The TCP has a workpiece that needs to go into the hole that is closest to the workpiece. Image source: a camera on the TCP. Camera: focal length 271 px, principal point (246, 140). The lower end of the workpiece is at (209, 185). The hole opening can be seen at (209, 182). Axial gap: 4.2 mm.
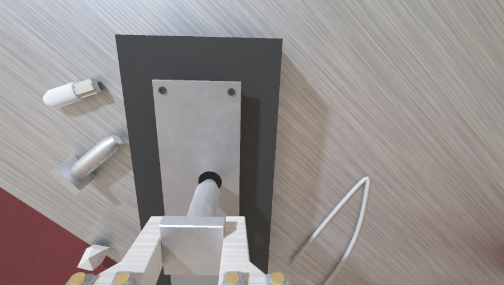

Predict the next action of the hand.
It's lined up and straight, so slide it straight in.

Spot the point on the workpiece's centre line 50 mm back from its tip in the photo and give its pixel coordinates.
(195, 241)

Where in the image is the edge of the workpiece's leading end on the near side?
(211, 179)

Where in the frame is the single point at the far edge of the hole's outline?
(207, 192)

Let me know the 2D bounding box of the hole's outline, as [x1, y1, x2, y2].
[198, 171, 221, 192]

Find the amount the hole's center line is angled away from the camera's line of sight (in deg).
30 deg

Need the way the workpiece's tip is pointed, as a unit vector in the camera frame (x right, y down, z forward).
[0.00, -0.34, 0.94]

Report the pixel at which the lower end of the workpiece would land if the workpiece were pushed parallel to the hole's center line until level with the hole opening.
(210, 182)

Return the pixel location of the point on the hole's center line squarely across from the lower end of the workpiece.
(209, 185)

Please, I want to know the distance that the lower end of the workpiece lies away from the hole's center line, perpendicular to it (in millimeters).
0 mm
